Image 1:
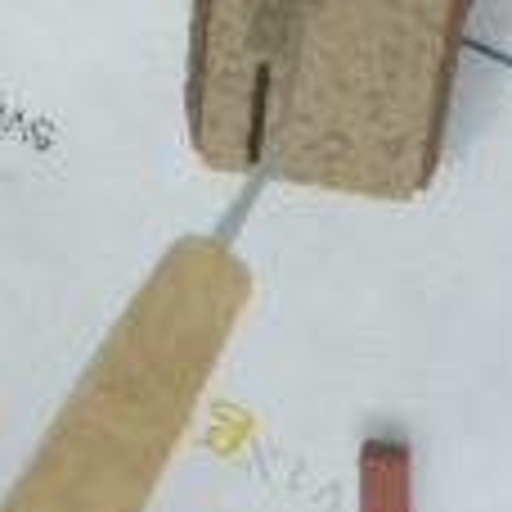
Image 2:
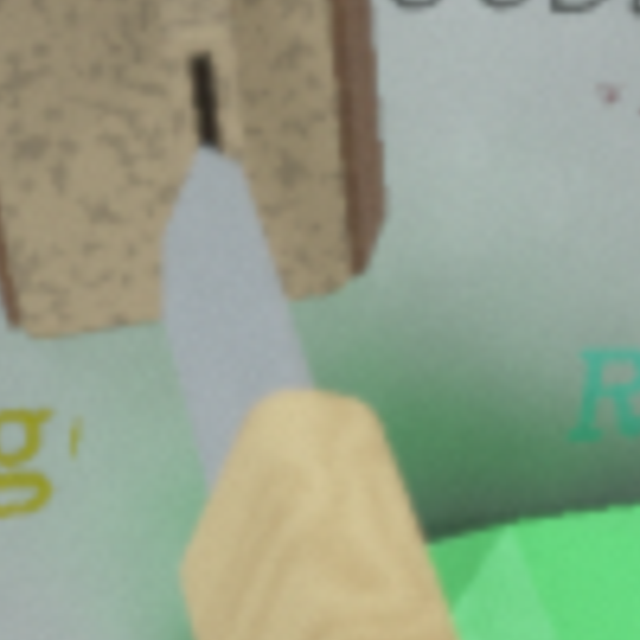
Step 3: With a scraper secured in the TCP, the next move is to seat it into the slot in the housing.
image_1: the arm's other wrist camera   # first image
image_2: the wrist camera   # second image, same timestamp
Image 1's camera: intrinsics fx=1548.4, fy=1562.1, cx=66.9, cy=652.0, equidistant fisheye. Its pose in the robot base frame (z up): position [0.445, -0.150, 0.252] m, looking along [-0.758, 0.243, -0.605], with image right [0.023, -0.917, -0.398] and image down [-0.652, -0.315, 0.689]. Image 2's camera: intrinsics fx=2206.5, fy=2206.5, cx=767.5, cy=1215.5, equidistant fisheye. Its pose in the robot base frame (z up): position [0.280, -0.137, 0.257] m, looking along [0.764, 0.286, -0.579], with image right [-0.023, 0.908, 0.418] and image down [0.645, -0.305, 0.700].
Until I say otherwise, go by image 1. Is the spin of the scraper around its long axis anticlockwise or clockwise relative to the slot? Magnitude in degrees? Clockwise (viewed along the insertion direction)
Clockwise, 26 degrees

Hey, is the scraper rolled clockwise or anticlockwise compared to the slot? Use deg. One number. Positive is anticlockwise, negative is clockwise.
-26

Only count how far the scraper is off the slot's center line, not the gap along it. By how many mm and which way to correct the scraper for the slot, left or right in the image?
2 mm left

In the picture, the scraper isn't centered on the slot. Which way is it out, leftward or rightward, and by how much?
Rightward, 2 mm

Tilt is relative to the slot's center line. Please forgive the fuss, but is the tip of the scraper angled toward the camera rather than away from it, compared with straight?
No

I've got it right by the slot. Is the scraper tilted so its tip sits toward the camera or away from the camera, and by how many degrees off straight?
Tip away from the camera, 8°

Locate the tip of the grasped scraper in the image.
[264, 161]

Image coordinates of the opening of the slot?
[257, 115]

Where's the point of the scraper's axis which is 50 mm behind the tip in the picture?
[156, 351]

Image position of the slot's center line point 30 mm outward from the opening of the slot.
[223, 242]

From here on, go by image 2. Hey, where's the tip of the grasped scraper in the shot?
[185, 189]

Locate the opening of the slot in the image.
[208, 136]

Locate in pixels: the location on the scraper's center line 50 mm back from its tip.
[302, 583]

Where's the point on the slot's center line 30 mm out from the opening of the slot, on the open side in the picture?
[224, 282]

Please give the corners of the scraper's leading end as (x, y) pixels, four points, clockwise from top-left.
[200, 146], [207, 147], [171, 232], [164, 231]

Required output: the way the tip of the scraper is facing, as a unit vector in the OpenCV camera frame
[-0.33, -0.81, 0.49]

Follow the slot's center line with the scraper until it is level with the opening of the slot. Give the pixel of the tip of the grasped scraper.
[181, 140]

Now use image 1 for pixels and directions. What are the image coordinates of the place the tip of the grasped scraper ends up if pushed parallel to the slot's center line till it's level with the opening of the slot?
[275, 117]

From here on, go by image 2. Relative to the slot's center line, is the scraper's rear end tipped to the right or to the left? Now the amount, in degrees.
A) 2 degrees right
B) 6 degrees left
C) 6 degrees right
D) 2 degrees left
C

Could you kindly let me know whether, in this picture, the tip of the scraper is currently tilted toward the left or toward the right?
The tip is tilted toward the left.
